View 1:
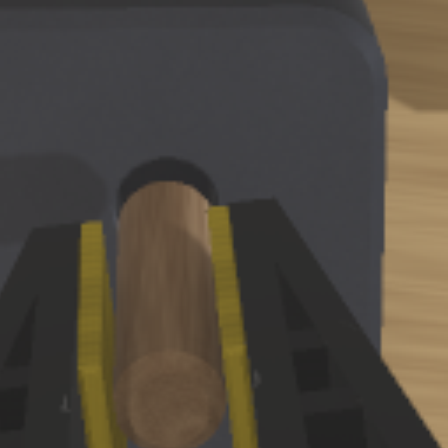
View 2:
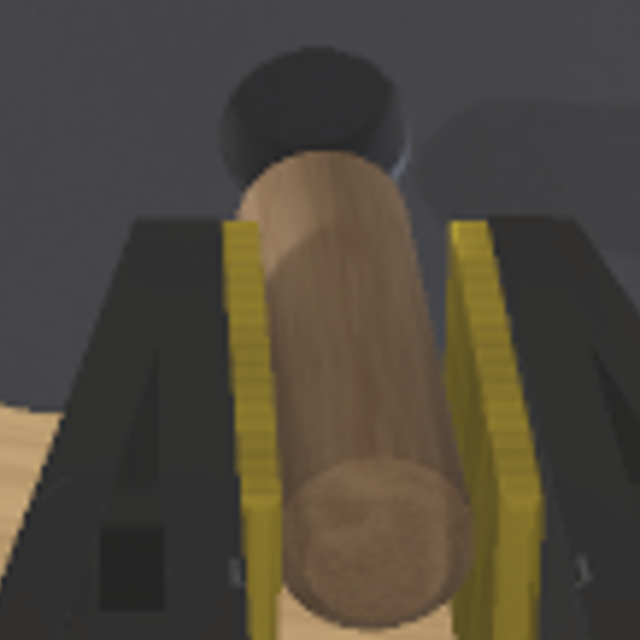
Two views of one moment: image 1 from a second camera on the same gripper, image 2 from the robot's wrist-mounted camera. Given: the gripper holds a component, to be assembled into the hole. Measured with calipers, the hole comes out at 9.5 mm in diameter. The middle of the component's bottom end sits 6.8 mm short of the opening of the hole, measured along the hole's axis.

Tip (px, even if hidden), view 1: (166, 220)
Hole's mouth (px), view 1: (165, 207)
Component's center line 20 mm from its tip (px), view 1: (168, 321)
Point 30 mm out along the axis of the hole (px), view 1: (175, 353)
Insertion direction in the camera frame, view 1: [-0.08, -0.25, 0.97]
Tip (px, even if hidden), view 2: (320, 218)
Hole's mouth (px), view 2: (316, 134)
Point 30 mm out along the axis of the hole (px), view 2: (348, 405)
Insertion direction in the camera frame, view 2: [-0.01, -0.47, 0.88]
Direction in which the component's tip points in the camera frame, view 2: [-0.03, -0.46, 0.89]
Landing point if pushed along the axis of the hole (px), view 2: (314, 162)
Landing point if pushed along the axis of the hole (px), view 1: (164, 191)

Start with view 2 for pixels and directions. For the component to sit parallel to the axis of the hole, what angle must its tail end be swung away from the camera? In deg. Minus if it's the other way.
0.5

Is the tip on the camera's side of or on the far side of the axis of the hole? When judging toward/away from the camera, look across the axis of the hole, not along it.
Far side

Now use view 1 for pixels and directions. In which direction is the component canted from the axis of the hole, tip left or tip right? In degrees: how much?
1.2 degrees right

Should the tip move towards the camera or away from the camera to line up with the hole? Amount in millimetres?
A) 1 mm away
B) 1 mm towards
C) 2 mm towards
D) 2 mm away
D

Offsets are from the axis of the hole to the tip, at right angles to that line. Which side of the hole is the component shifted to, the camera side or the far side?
The camera side, 2 mm.
